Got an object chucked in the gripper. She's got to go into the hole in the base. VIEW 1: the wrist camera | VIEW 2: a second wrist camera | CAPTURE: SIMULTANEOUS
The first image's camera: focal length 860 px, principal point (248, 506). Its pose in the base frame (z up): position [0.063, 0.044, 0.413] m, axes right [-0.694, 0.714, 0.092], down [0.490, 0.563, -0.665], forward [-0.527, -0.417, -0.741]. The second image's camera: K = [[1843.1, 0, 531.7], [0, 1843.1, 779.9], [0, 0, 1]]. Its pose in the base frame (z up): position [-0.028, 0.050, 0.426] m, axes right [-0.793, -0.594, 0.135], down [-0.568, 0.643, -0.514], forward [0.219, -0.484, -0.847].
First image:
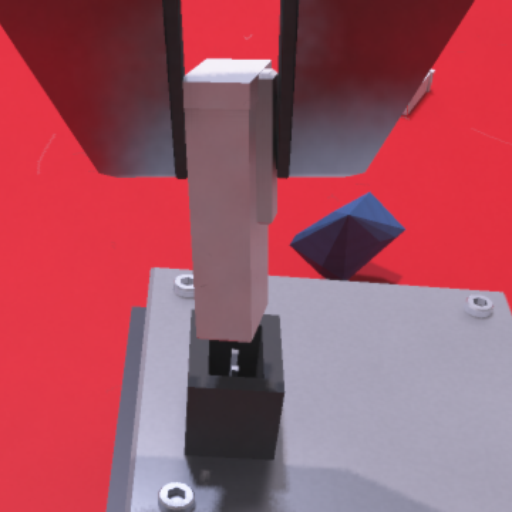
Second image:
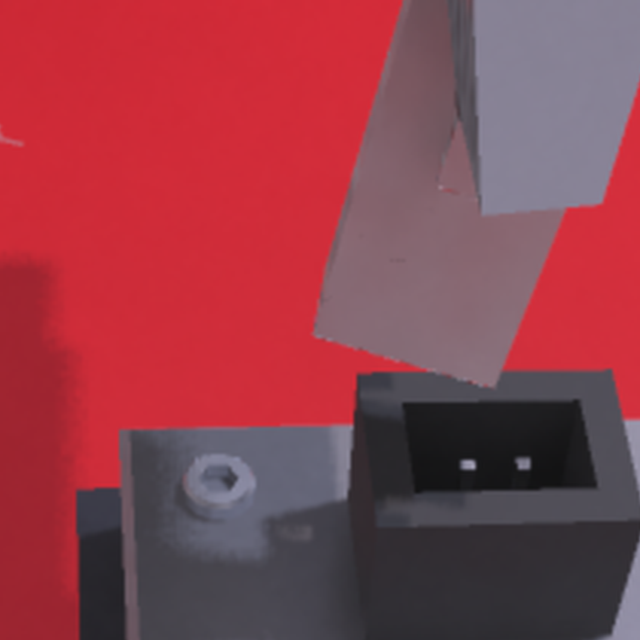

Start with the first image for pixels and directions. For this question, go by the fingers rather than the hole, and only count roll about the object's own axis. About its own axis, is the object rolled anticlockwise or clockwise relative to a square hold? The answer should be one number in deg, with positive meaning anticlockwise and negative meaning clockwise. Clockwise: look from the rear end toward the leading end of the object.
-12
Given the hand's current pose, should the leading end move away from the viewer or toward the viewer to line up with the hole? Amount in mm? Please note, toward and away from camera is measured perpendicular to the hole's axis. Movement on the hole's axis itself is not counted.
Away, 5 mm
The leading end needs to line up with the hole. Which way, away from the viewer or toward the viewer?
Away
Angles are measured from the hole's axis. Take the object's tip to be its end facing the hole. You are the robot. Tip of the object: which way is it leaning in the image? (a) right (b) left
a
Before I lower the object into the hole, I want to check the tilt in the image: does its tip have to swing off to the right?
No
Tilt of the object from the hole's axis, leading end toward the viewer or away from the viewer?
Toward
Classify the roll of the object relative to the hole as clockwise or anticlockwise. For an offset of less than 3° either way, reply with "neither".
Clockwise
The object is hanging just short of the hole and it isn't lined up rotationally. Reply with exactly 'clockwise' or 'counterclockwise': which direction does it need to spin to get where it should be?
counterclockwise
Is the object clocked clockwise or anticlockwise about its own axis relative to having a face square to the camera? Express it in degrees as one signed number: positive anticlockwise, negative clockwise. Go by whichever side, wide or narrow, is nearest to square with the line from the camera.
-13
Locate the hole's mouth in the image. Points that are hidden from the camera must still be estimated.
(236, 349)
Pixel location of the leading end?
(233, 322)
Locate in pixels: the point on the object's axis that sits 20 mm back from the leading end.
(227, 111)
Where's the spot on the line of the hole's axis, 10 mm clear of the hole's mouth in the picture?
(243, 271)
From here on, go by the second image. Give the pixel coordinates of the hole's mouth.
(499, 445)
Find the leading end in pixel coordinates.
(407, 331)
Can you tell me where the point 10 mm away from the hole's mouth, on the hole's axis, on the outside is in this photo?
(524, 305)
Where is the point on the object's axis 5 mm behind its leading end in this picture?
(436, 248)
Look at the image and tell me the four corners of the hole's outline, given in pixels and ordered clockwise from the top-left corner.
(402, 402), (579, 399), (598, 488), (415, 493)
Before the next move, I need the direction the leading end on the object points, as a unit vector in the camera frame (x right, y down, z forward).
[-0.32, 0.60, 0.74]
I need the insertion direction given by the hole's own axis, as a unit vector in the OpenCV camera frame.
[-0.13, 0.51, 0.85]
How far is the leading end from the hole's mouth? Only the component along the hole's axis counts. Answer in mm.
7 mm
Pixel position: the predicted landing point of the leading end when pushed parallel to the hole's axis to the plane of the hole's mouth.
(396, 434)
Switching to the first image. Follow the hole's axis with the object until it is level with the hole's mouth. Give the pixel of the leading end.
(228, 379)
